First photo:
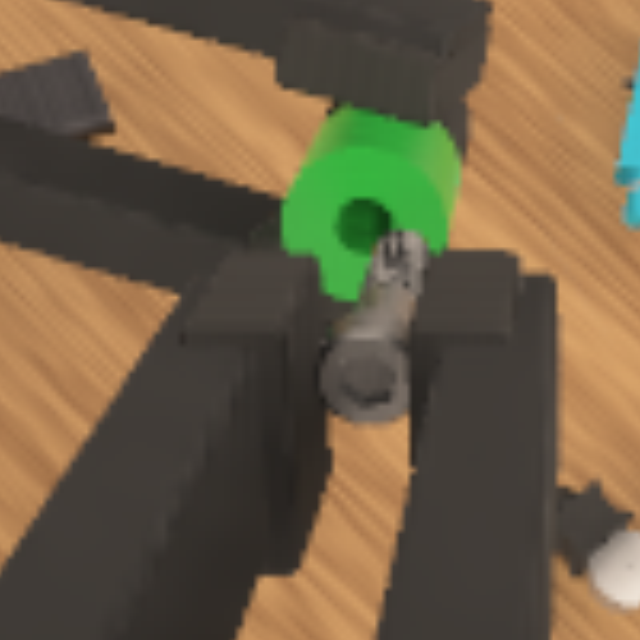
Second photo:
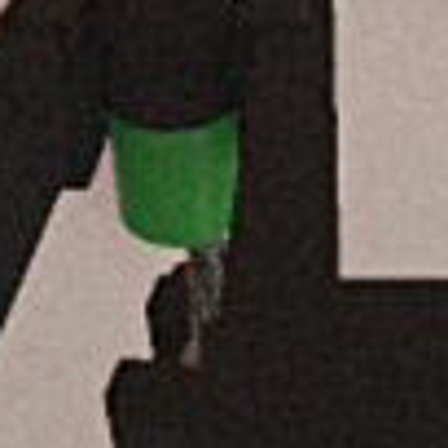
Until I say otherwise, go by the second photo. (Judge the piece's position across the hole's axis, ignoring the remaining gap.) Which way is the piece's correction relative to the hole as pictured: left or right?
Left

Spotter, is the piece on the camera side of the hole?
No

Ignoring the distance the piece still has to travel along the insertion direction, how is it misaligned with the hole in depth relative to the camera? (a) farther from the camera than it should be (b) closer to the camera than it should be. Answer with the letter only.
a

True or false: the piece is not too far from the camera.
False
